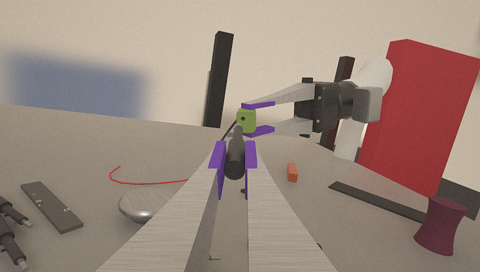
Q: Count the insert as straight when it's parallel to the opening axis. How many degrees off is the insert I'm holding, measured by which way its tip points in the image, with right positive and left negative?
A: -2°
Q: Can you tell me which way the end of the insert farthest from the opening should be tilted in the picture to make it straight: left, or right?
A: Left
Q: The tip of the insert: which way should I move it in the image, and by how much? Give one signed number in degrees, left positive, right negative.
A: -2°
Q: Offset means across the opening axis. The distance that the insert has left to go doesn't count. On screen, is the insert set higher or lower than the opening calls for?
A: higher
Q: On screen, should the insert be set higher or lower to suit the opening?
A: lower
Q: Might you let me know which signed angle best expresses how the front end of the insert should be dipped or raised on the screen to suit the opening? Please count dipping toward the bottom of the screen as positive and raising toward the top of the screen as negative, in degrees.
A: +3°
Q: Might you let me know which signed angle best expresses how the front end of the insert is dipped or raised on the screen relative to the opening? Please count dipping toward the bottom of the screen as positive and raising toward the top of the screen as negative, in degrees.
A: -3°
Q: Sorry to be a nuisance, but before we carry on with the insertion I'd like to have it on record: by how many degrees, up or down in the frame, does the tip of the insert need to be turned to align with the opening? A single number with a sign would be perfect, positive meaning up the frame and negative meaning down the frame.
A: -3°
